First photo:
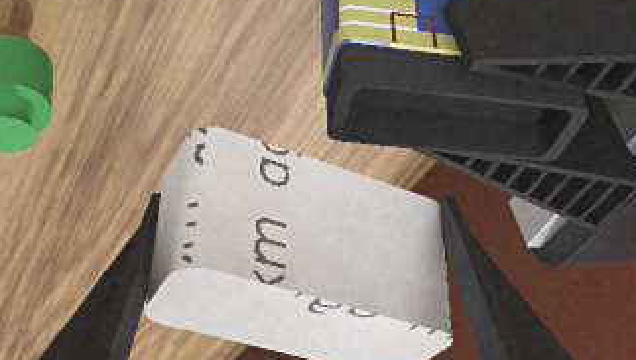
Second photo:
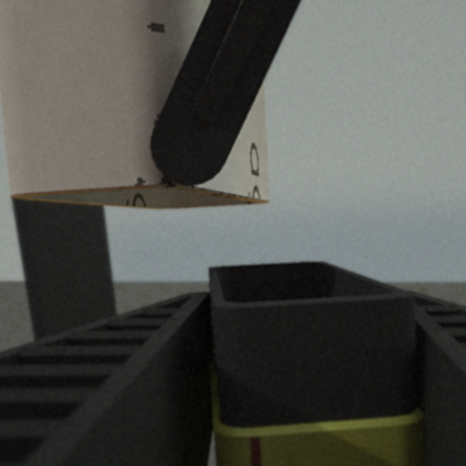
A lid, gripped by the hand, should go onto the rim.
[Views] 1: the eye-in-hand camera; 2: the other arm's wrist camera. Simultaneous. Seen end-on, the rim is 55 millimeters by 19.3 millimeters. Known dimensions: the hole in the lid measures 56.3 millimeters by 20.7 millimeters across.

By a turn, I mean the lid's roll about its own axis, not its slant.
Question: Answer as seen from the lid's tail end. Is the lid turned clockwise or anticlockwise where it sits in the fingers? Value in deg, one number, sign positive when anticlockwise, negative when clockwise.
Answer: -26

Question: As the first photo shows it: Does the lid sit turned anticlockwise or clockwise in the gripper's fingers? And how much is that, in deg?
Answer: 26 degrees clockwise

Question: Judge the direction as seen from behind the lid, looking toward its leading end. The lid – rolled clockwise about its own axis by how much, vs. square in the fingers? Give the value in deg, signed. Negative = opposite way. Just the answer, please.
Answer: 26

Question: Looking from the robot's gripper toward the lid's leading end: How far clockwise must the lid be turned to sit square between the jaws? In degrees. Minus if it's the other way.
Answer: -26
